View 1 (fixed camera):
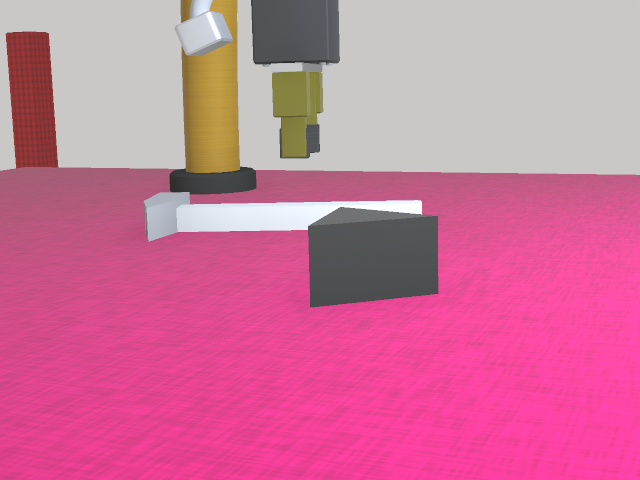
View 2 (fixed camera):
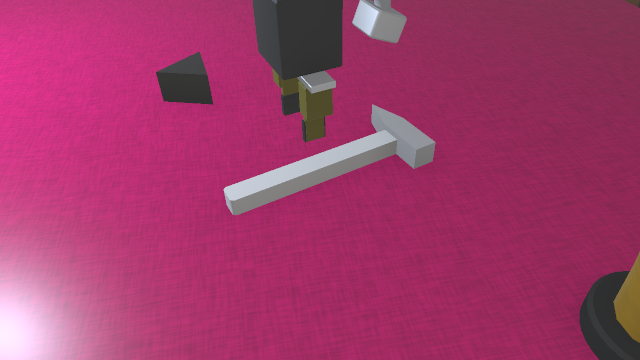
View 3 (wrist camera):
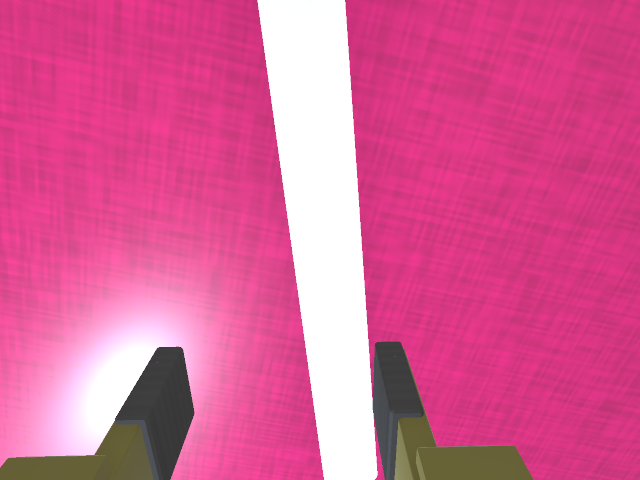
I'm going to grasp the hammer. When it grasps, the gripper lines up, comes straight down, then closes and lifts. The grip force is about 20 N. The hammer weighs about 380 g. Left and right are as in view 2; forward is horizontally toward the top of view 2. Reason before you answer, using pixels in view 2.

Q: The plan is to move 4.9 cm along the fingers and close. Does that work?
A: Open fingertips: (297, 153) and (314, 177)
Their height above the table: 0.7 cm
Way in: a finger hits the hammer at (323, 166).
Answer: No
